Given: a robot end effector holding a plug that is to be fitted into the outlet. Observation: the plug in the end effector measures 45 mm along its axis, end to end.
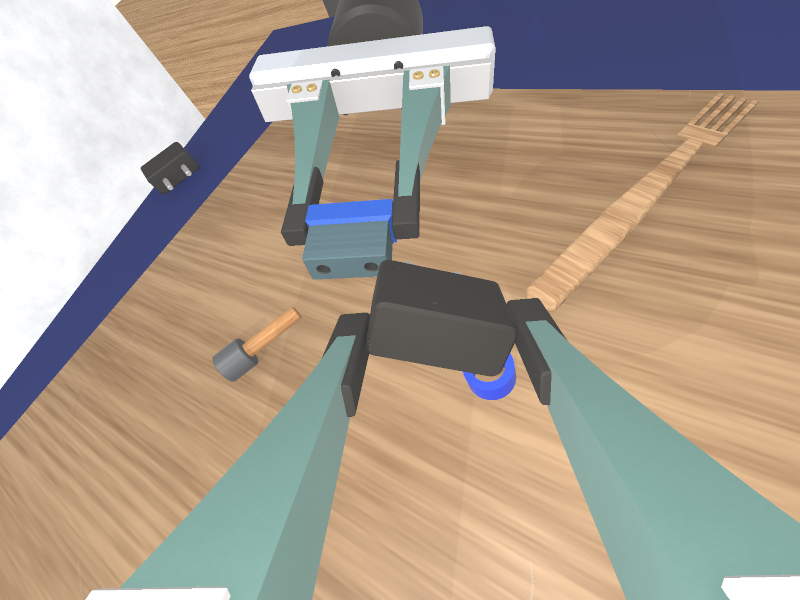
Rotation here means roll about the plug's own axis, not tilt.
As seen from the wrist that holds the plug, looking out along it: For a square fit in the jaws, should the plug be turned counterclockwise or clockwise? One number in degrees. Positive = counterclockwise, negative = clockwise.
19
